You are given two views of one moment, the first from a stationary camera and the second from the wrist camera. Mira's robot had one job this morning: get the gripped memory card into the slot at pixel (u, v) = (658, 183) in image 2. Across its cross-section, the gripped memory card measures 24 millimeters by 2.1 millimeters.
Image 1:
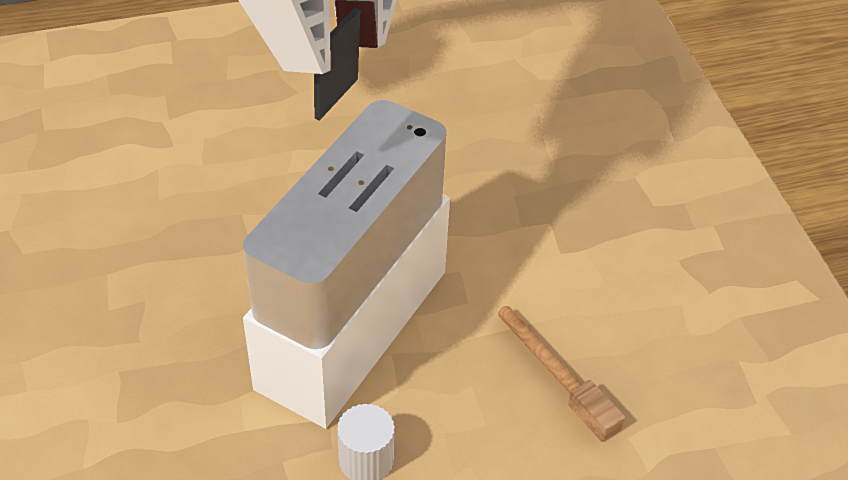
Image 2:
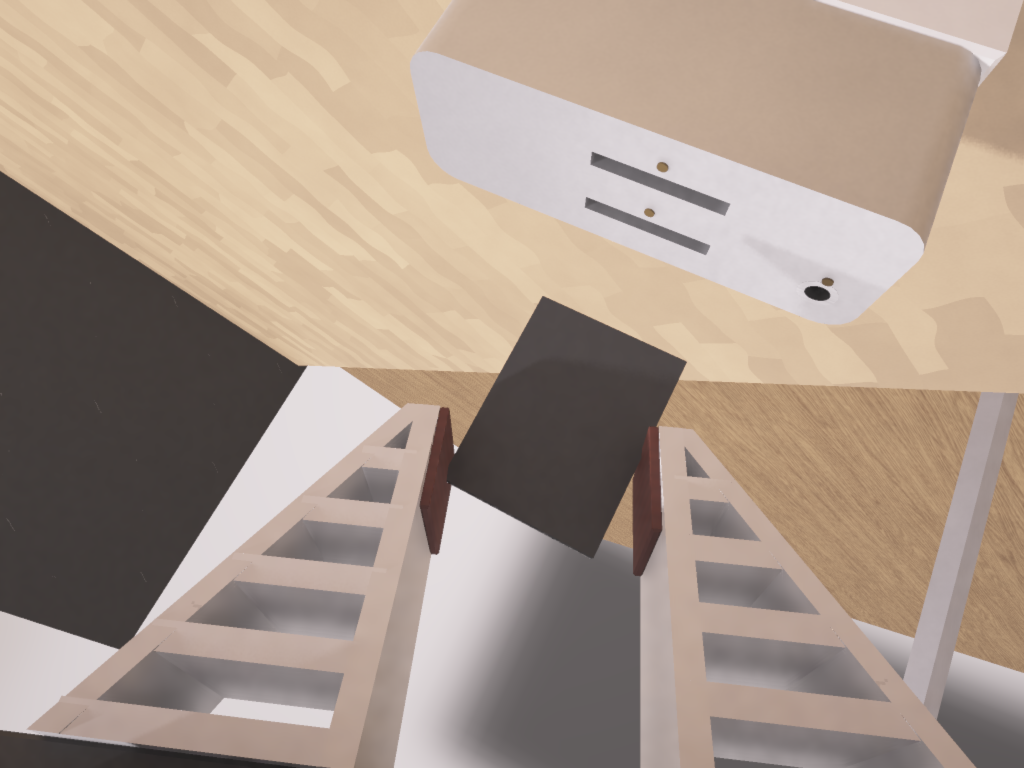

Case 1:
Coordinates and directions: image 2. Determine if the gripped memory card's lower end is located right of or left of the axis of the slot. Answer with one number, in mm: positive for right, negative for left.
3.9

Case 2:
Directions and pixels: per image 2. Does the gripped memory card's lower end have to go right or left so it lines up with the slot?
Left

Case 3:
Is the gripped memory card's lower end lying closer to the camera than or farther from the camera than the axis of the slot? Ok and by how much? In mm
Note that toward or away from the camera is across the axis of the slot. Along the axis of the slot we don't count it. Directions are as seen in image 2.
Closer, 4.4 mm

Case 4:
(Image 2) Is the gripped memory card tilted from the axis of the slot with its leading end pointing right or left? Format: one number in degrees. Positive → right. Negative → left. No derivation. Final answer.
1

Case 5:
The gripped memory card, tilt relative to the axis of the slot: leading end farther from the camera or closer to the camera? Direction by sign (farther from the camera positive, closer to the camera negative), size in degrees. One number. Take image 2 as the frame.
-4

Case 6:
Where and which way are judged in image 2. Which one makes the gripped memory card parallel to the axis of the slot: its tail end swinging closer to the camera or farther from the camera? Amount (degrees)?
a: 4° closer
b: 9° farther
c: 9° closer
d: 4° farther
a
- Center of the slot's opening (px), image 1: x=341, y=174
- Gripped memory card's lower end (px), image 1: x=336, y=98
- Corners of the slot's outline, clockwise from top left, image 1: x=356, y=151, x=364, y=154, x=325, y=197, x=317, y=194
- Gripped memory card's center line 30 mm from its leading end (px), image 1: x=337, y=33
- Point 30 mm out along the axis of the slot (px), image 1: x=339, y=112
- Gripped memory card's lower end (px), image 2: x=612, y=329
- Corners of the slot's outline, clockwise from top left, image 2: x=591, y=151, x=730, y=203, x=724, y=216, x=590, y=164
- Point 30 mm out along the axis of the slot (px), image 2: x=587, y=325
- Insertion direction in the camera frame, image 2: [0.44, -0.85, 0.30]
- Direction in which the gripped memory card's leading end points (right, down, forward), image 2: [0.47, -0.85, 0.23]
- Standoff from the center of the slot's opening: 30.9 mm
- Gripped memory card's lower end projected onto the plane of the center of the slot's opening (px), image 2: x=686, y=177
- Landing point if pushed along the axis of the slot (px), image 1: x=338, y=162
